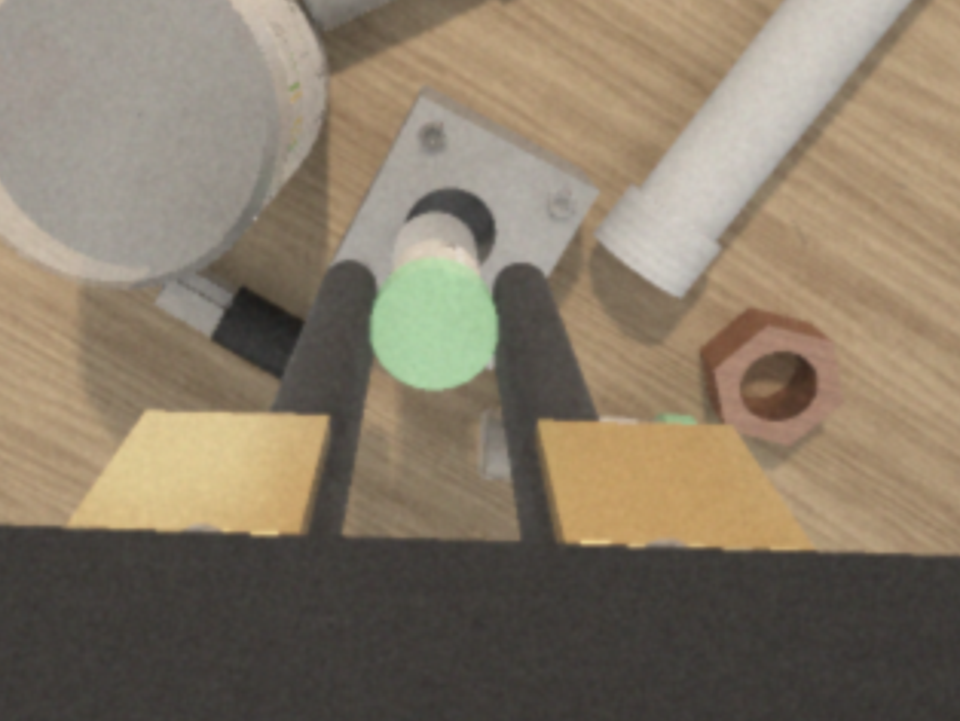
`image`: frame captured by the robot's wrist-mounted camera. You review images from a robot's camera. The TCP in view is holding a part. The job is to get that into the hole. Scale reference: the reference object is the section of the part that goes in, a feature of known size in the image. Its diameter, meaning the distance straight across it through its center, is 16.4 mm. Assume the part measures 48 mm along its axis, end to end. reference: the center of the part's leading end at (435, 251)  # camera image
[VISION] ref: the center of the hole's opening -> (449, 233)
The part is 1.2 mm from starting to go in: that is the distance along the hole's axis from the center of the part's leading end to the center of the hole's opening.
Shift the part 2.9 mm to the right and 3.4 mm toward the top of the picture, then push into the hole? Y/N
Yes. It's already straight, so go ahead.
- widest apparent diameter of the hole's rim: 93 px
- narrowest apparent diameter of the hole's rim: 89 px
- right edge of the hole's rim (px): (496, 234)
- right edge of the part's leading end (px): (471, 251)
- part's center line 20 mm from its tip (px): (434, 279)
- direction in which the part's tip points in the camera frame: [0.07, -0.30, 0.95]
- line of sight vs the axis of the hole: 14 deg
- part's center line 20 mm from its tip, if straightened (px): (434, 279)
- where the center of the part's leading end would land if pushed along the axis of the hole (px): (435, 249)
